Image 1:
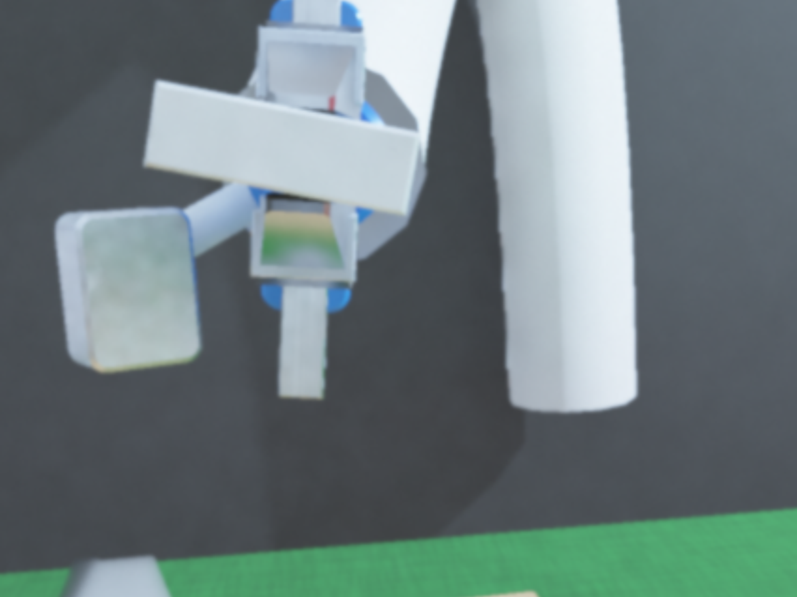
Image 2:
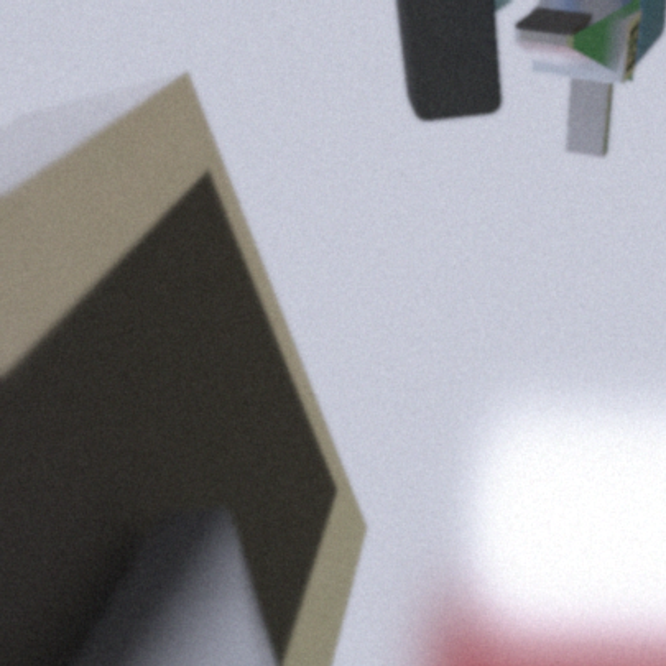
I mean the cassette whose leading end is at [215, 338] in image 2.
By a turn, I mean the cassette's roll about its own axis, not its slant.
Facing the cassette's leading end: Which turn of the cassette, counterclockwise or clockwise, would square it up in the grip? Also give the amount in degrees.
counterclockwise, 7°
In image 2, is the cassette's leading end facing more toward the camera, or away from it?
away
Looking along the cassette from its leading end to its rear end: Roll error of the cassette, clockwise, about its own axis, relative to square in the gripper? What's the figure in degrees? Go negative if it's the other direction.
7
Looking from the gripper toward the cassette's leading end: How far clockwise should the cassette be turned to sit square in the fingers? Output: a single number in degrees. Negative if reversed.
7
